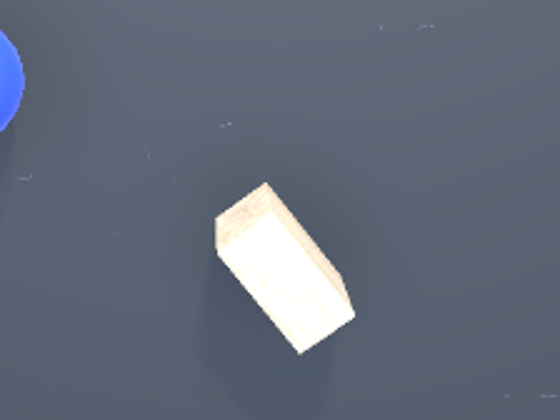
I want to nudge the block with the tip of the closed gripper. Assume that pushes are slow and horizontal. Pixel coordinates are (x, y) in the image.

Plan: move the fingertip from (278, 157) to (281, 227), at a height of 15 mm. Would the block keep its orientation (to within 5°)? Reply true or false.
false
